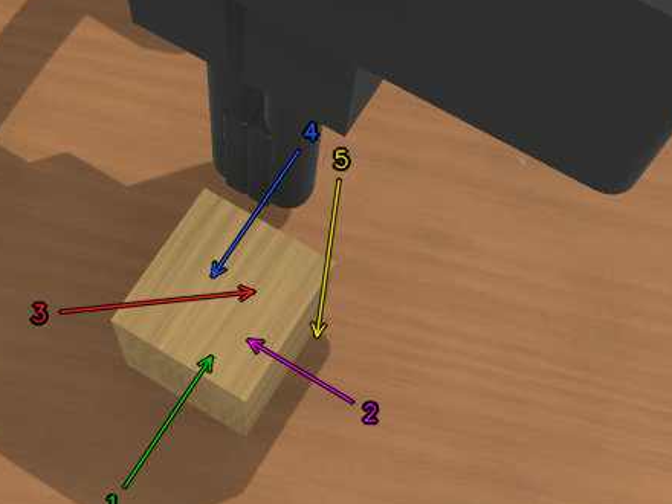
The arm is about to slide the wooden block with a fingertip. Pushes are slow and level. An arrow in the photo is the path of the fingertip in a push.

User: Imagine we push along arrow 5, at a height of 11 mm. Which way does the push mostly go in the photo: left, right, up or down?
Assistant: down

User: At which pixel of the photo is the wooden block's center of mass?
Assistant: [225, 316]

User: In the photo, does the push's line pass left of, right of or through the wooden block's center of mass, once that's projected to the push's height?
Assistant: Right of it

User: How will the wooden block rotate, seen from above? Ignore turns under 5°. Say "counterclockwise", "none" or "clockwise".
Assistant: clockwise
